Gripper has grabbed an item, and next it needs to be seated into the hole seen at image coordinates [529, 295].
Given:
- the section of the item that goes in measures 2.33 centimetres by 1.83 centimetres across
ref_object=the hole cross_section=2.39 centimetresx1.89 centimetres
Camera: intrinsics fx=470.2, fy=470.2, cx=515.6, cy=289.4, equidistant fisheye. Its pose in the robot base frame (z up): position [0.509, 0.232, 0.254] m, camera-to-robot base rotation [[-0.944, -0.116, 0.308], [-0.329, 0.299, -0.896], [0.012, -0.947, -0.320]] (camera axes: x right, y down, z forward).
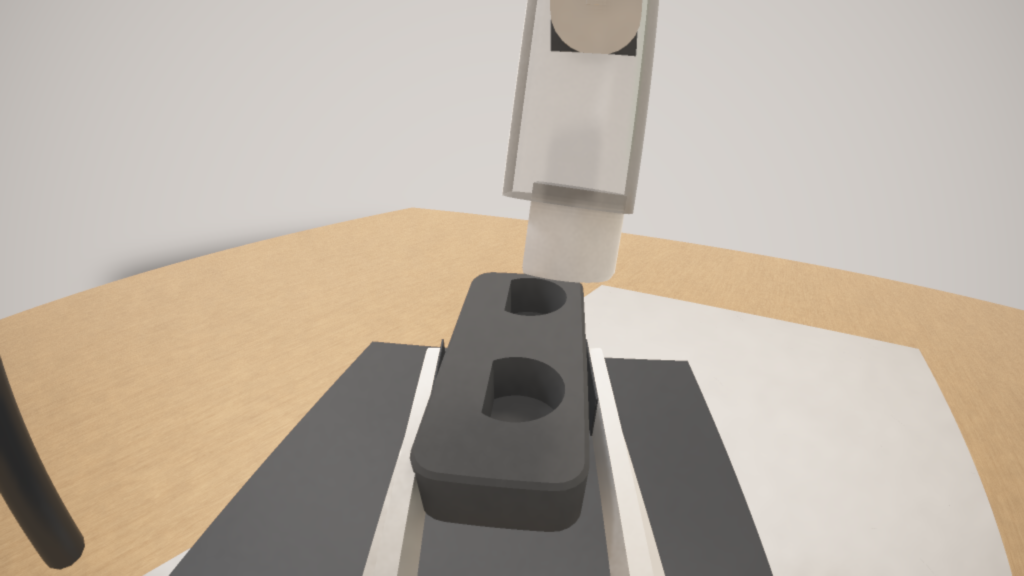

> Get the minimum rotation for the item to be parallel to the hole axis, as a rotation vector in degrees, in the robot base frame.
[-16, 2, -1]

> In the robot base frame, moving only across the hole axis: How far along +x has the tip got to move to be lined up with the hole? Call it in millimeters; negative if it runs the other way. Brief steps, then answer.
Move right ≈ -6.7 mm, along [-0.96, -0.27, 0.00]
Move to the far side ≈ 43.6 mm, along [0.27, -0.94, 0.19]
x: -6.7 × -0.96 + 43.6 × 0.27 = 18.2 mm
=> 18.2

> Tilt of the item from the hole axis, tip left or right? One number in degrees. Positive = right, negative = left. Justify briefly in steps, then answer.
Tip at (557, 268)
30 mm back along its center line: (577, 120)
If it were straight, that would be at (563, 120)
The difference has a component of 16.5 px right
At about 5.3 px/mm, that's 16.5 / 5.3 = 3.1 mm
Its rear end leans asin(3.1 / 30) = 6° that way, so its tip points left
=> -6

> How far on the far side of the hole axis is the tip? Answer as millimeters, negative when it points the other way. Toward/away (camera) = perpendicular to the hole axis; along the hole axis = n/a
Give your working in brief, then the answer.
Tip at (557, 268), hole at (529, 295)
Gap along the axis ≈ 32.3 mm
Pushed straight in, it lands at (550, 387)
Its miss has a component of 90.2 px to the near side
Scale that way ≈ 2.07 px/mm
Offset = 90.2 / 2.07 = 43.6 mm
=> -43.6

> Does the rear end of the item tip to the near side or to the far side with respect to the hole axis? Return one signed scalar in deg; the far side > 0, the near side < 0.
15

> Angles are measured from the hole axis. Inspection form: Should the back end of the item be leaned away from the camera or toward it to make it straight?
The back end should be leaned 15° toward the camera.

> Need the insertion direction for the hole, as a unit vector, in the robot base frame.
[0.06, -0.18, -0.98]

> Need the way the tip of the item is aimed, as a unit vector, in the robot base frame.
[0.08, 0.10, -0.99]

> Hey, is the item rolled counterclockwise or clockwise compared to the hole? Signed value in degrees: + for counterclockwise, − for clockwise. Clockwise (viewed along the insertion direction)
0

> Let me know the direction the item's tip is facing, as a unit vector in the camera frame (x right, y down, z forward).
[-0.12, 0.96, 0.25]

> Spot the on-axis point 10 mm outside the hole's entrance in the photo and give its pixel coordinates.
(530, 267)

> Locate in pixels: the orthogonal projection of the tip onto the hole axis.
(531, 198)

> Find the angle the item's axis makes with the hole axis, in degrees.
17°
